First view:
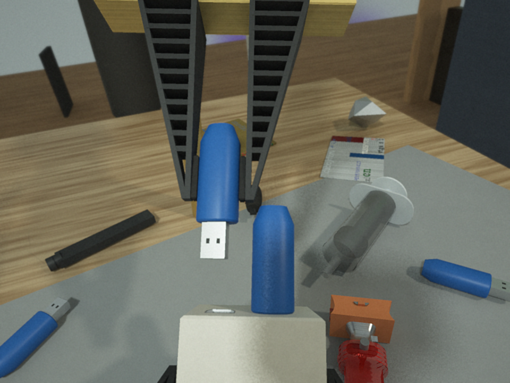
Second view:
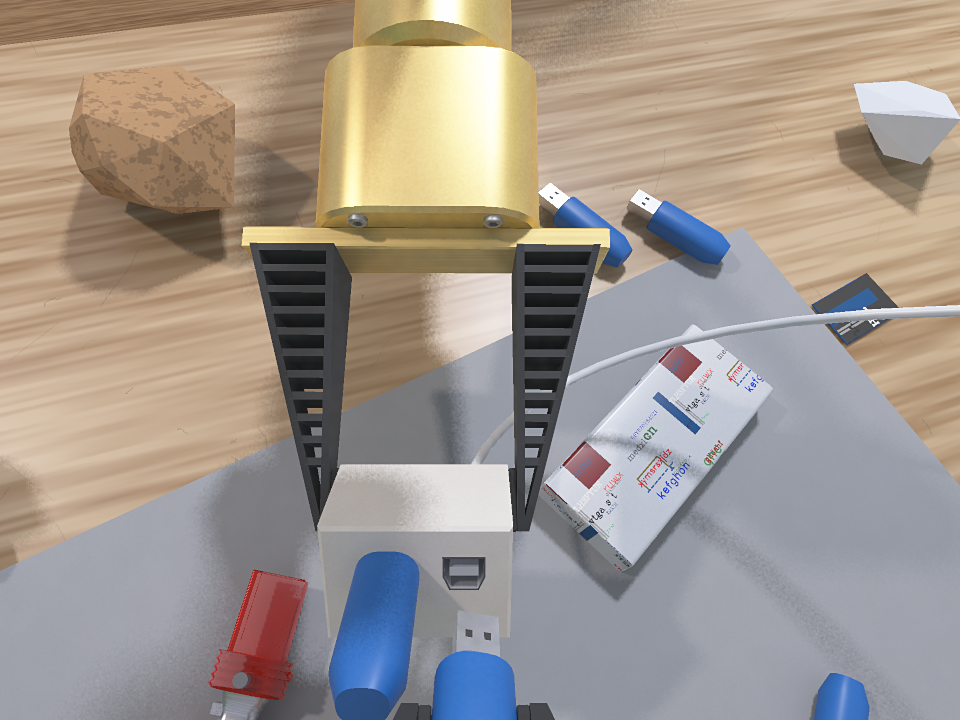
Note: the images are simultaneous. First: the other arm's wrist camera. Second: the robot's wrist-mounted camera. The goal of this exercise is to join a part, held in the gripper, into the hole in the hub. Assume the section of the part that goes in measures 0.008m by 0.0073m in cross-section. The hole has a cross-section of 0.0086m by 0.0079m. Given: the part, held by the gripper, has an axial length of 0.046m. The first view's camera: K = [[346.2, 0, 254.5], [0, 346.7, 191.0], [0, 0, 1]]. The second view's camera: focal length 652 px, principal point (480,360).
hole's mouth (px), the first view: (220,311)
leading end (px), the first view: (215,259)
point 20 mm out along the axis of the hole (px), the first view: (223,247)
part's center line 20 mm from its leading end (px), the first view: (218,199)
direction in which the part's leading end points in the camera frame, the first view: [-0.02, 0.98, -0.21]
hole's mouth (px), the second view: (464,573)
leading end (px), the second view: (474,627)
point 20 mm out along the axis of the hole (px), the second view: (462,643)
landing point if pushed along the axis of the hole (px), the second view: (474,571)
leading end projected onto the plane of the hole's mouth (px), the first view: (213,311)
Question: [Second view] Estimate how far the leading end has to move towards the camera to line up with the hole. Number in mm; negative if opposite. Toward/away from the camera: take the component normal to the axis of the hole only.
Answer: -0.5
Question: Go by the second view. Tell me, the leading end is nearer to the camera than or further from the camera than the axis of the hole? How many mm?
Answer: 0.5 mm nearer
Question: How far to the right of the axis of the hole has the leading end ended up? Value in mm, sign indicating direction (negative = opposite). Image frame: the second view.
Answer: 2.3
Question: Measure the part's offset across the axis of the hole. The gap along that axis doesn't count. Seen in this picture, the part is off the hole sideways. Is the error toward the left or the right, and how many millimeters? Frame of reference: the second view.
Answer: Toward the right, 2.3 mm
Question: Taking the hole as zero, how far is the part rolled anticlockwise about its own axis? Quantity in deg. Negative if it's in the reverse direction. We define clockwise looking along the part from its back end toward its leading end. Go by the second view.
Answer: -12
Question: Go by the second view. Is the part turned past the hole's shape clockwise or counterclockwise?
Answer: clockwise
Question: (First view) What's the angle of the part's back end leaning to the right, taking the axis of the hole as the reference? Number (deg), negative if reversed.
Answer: 0
